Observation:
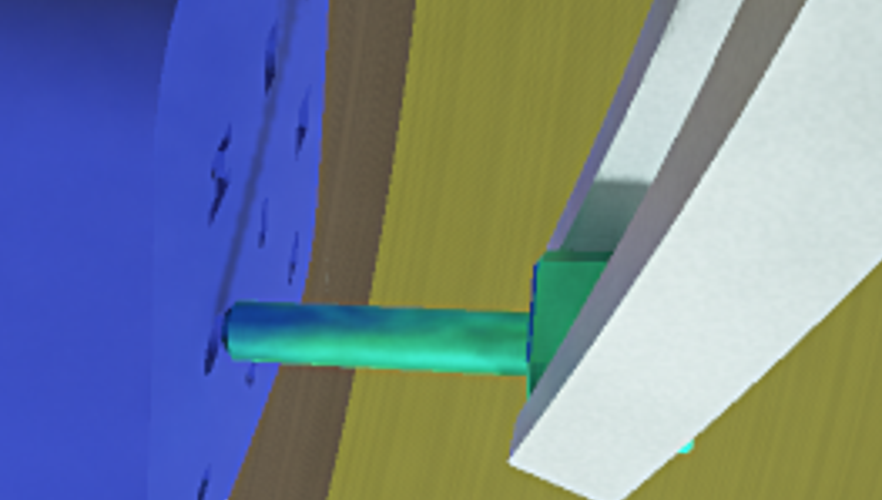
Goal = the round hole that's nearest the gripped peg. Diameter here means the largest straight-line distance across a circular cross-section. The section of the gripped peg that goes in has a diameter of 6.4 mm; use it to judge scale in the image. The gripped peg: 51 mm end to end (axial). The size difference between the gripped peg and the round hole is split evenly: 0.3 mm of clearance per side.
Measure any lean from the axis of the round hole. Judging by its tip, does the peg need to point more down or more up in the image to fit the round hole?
up
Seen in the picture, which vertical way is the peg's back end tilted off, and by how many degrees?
Up, 9°
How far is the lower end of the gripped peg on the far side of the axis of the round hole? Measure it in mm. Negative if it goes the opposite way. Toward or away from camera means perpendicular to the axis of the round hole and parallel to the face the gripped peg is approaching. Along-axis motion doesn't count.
-2
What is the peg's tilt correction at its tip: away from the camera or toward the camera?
The tip needs 7° toward the camera.
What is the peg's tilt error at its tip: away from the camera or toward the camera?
The tip is off by 7° away from the camera.
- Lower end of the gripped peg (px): [227, 329]
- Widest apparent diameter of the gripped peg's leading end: 40 px
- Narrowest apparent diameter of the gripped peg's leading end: 11 px
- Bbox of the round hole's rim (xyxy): [204, 312, 222, 376]
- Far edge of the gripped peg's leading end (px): [233, 330]
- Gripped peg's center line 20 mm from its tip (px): [407, 338]
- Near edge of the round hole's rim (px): [208, 343]
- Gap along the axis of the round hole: 2 mm
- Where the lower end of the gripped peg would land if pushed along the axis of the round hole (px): [214, 327]
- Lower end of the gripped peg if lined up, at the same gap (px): [226, 347]
